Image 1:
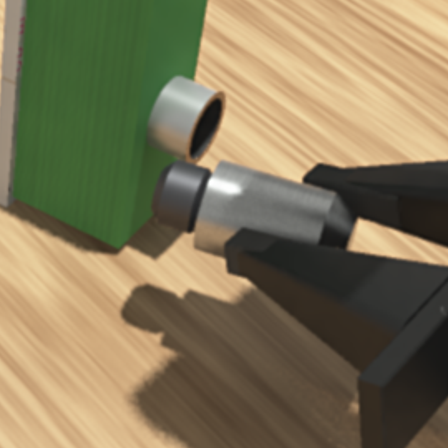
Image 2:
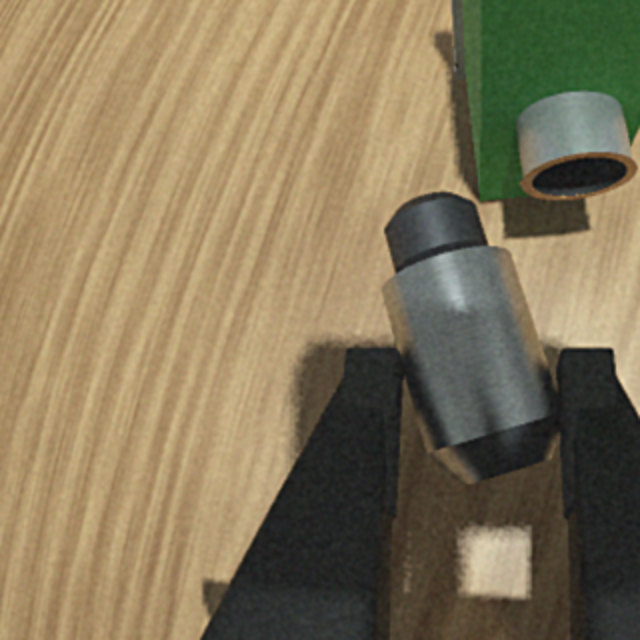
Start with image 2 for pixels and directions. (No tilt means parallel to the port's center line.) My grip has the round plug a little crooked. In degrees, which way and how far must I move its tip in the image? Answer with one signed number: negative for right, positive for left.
-10.7°
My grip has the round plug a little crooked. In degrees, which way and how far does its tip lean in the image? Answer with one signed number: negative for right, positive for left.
10.7°
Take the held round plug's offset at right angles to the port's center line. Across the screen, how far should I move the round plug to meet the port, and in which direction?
30.0 mm to the right
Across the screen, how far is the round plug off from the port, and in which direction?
30.0 mm to the left
